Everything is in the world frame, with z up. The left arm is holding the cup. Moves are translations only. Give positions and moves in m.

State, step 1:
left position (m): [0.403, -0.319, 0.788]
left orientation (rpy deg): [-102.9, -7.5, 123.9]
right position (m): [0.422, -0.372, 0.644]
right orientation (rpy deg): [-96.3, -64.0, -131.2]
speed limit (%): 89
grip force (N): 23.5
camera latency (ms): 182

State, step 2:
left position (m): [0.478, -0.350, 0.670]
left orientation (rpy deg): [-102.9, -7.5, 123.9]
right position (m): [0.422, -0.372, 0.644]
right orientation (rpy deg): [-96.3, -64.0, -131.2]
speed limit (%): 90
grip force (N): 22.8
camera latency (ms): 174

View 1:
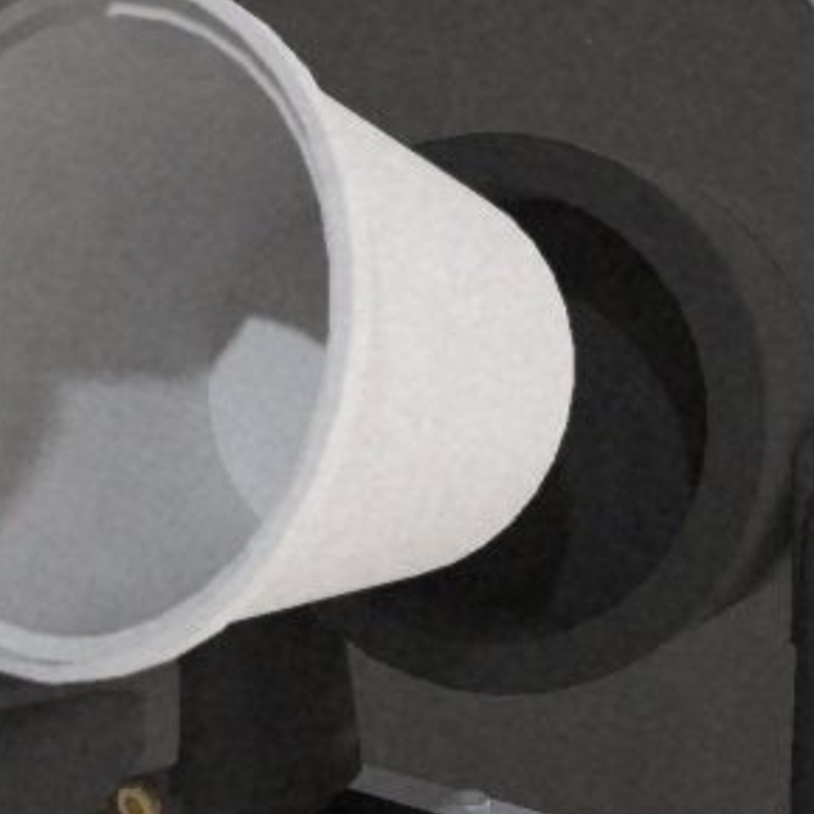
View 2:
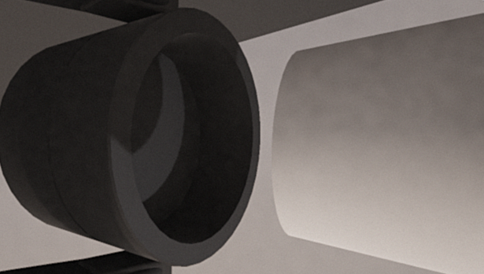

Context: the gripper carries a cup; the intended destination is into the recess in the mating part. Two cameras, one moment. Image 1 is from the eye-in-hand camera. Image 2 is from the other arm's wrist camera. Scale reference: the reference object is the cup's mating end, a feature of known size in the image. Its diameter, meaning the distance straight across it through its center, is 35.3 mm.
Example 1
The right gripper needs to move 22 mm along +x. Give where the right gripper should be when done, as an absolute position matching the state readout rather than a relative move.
[0.444, -0.372, 0.644]
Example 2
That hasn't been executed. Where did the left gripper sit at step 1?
[0.403, -0.319, 0.788]
